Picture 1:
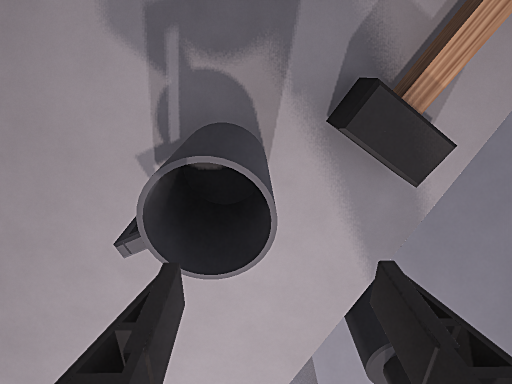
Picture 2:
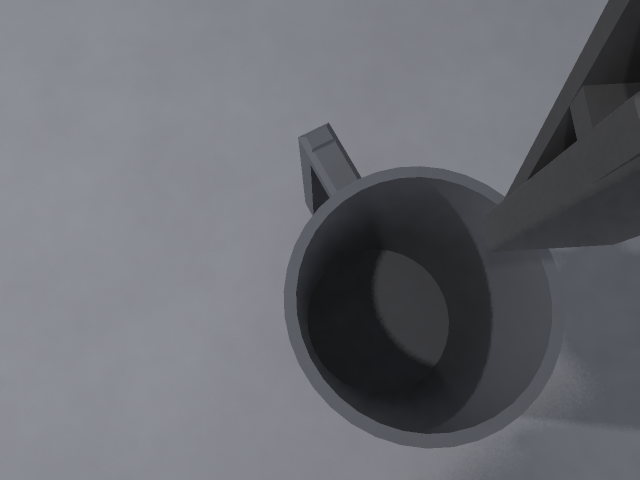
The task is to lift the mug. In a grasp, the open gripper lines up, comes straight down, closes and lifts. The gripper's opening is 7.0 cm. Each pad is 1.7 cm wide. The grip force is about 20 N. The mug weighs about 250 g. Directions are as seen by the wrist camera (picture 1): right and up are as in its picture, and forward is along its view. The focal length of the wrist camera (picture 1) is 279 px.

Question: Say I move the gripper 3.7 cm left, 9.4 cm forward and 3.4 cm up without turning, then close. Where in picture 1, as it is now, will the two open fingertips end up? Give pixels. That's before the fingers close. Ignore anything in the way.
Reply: (164, 192) and (264, 191)

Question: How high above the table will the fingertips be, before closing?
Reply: 6.1 cm

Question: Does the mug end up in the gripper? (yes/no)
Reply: no
